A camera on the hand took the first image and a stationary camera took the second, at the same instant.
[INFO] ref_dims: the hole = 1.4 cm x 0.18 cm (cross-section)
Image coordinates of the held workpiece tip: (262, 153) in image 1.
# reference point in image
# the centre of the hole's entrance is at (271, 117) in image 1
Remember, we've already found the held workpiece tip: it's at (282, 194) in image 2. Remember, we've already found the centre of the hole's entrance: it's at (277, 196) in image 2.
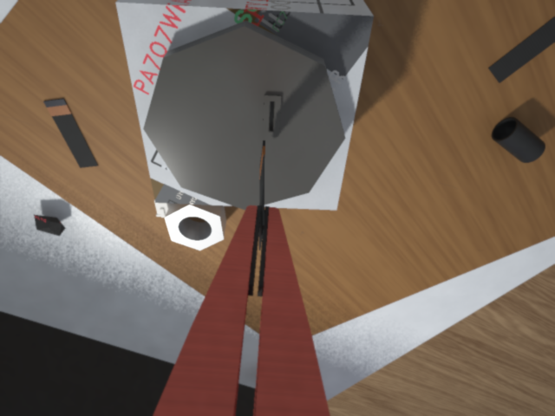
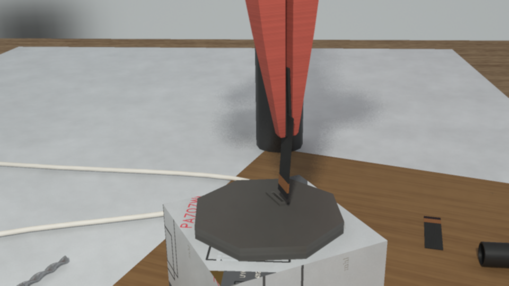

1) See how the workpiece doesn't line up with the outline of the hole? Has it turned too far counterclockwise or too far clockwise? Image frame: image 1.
clockwise
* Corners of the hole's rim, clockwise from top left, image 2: (271, 192), (273, 191), (284, 200), (281, 201)
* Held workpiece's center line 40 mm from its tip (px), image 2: (287, 130)
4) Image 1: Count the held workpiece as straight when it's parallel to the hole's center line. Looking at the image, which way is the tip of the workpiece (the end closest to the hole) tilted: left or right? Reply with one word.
left
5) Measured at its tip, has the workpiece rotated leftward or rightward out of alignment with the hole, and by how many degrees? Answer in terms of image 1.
Leftward, 2°
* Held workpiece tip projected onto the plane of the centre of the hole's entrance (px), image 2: (282, 206)
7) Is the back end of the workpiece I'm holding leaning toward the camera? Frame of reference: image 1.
No.
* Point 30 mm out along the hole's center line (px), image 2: (277, 150)
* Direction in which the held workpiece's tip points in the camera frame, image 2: [-0.04, 0.92, 0.40]
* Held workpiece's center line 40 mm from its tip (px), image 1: (261, 218)
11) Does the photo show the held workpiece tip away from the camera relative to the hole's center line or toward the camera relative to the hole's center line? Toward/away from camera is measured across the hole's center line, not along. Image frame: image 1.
Away
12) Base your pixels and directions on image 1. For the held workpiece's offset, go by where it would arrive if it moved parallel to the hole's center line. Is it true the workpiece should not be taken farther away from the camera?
Yes
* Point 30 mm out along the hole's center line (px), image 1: (270, 154)
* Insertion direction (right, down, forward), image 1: [0.01, -0.64, 0.76]
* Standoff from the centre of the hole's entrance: 8.3 mm
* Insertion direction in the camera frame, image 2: [0.01, 0.94, 0.35]
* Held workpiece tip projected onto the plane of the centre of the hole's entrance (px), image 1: (263, 143)
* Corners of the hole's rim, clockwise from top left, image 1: (270, 101), (274, 101), (273, 131), (269, 131)
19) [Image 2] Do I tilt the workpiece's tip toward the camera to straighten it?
Yes.
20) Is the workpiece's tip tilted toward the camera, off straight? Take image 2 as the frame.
No.
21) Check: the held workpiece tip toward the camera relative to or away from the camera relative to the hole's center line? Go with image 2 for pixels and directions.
Toward
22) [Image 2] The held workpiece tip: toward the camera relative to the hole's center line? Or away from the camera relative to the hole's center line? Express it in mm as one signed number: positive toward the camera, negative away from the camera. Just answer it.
+13.3
